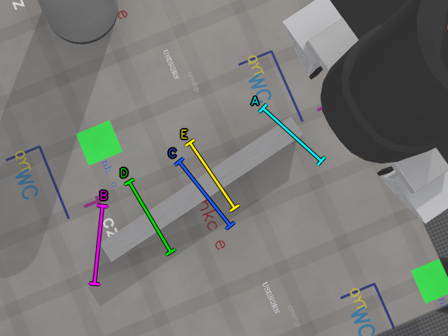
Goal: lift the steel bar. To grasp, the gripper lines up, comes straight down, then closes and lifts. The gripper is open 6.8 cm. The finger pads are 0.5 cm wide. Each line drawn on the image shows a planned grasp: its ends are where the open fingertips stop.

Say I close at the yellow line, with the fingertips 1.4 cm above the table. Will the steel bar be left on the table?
No.
